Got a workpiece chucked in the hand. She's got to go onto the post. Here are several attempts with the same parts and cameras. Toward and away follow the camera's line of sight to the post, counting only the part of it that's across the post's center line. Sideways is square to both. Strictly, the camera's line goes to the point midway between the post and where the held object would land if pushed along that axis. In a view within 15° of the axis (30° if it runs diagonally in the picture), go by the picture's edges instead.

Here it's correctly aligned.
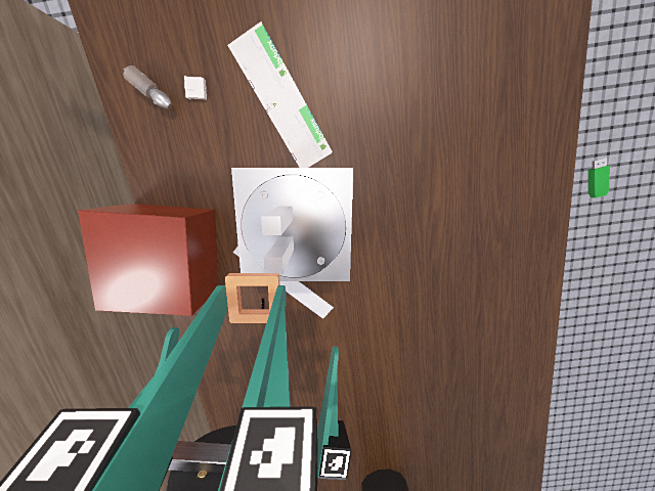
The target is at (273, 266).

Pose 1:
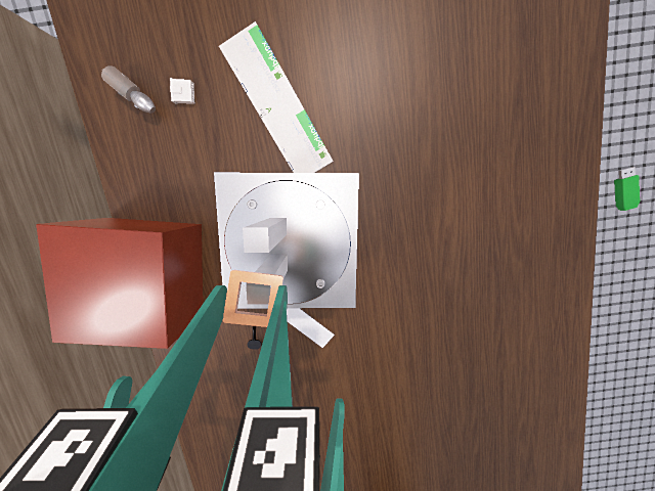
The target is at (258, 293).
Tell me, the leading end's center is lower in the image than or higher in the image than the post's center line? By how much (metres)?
0.000 m

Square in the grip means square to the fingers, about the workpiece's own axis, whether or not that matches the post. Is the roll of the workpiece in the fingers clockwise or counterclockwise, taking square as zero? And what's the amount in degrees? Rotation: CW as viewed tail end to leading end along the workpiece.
clockwise, 8 degrees

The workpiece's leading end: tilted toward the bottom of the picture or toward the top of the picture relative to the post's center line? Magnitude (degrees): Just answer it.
down, 12 degrees

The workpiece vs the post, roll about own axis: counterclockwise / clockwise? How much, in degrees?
clockwise, 9 degrees
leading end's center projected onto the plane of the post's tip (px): (257, 294)
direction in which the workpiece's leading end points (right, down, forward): [-0.12, 0.03, 0.99]

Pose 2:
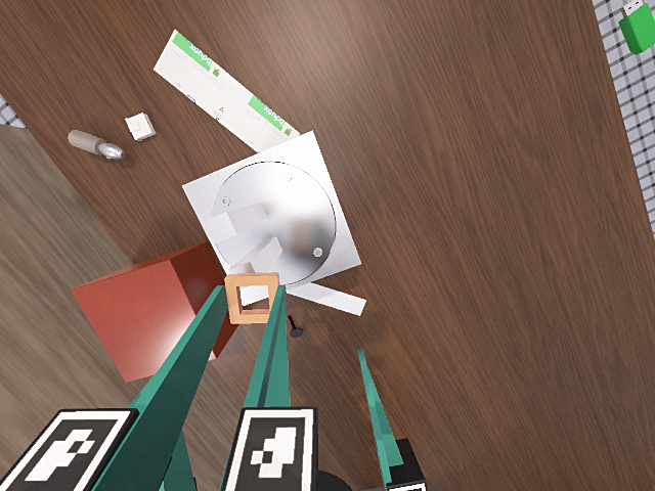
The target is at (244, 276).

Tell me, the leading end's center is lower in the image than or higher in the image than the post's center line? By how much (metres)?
lower, 0.006 m

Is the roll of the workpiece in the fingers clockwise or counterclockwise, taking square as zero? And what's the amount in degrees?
counterclockwise, 2 degrees

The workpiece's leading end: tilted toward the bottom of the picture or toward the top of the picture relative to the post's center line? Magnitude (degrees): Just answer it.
0 degrees

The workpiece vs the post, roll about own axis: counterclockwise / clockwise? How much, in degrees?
clockwise, 20 degrees
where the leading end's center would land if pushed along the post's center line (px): (260, 289)
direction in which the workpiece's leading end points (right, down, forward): [-0.01, -0.25, 0.97]

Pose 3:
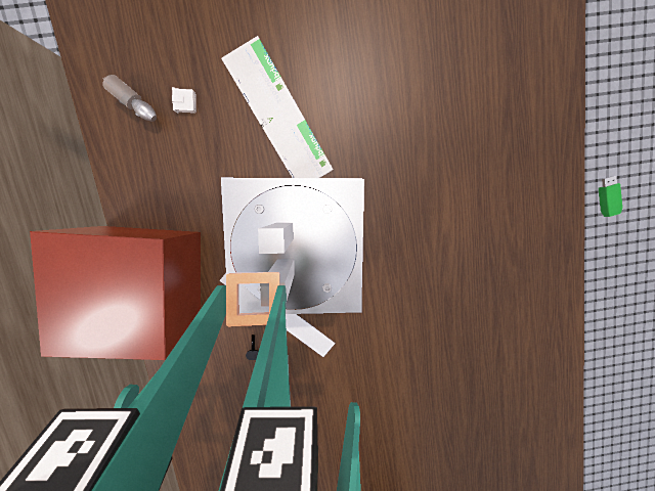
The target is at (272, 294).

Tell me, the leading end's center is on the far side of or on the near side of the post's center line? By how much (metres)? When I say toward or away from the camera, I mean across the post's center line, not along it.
far side, 0.004 m

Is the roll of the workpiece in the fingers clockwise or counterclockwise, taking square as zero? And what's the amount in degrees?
counterclockwise, 1 degree

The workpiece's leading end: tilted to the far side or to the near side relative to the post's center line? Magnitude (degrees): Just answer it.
far side, 10 degrees

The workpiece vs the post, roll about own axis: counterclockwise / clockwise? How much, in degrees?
0 degrees
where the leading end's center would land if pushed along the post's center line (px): (256, 295)
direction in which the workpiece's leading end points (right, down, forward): [-0.12, 0.03, 0.99]

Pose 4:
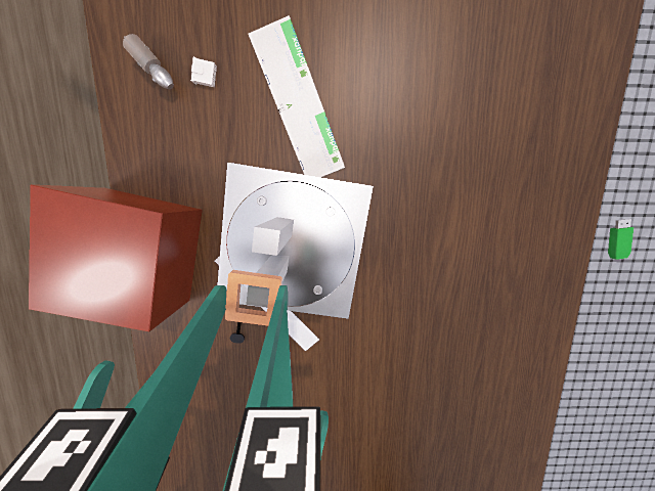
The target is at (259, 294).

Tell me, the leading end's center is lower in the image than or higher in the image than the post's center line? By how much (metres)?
0.000 m

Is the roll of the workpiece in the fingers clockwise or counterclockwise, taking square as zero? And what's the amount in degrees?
clockwise, 9 degrees

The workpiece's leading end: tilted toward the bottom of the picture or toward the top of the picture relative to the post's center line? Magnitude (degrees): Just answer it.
up, 2 degrees

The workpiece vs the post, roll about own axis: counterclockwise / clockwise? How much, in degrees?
0 degrees
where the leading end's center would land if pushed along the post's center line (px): (255, 295)
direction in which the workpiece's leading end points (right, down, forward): [-0.02, -0.22, 0.98]

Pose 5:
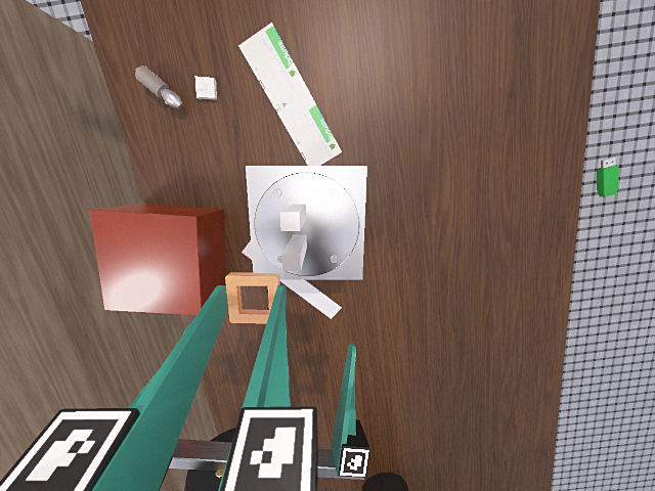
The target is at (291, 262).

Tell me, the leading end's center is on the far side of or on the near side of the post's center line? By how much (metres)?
far side, 0.007 m

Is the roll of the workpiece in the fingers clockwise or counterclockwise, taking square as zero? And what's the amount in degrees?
0 degrees

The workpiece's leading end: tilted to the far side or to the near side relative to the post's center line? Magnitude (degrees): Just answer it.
near side, 1 degree

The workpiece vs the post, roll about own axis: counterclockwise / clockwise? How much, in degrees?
0 degrees
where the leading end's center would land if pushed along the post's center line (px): (273, 266)
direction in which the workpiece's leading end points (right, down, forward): [0.03, -0.24, 0.97]

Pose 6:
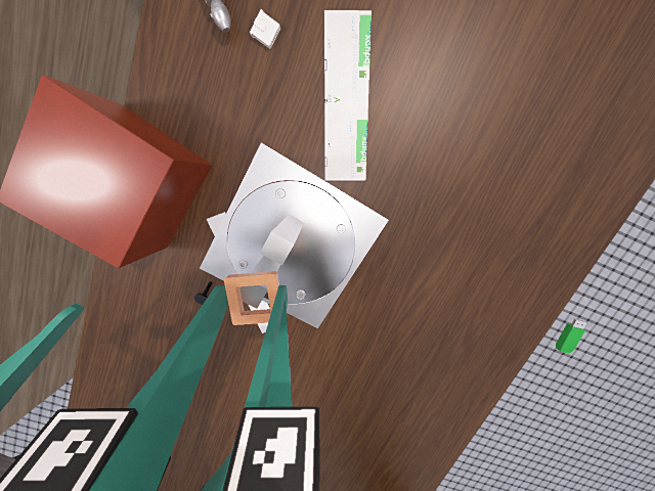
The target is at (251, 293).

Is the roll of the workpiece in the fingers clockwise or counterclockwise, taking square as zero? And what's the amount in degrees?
counterclockwise, 6 degrees

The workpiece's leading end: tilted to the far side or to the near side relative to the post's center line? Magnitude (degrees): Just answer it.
0 degrees

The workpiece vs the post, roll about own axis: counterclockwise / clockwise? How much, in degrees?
counterclockwise, 36 degrees
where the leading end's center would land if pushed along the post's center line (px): (257, 294)
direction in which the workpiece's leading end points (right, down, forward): [0.02, -0.23, 0.97]

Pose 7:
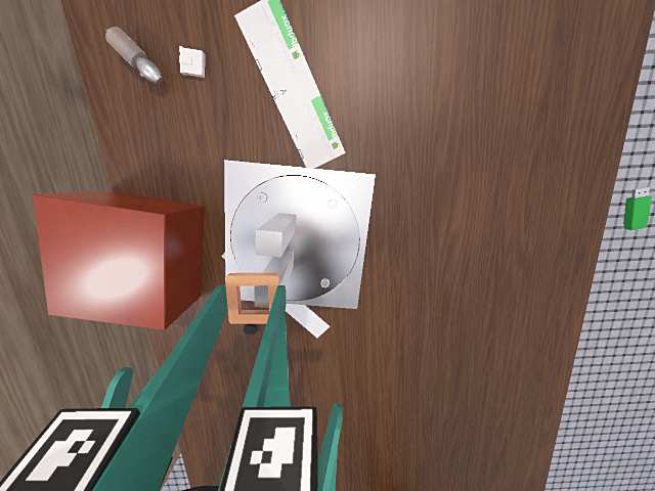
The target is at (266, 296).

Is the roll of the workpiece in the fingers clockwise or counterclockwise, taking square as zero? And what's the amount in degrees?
0 degrees

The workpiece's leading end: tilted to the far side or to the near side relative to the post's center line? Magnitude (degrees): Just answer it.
far side, 2 degrees

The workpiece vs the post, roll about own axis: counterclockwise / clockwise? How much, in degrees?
counterclockwise, 5 degrees
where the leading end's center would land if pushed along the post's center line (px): (256, 295)
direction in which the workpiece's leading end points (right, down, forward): [-0.03, -0.22, 0.98]
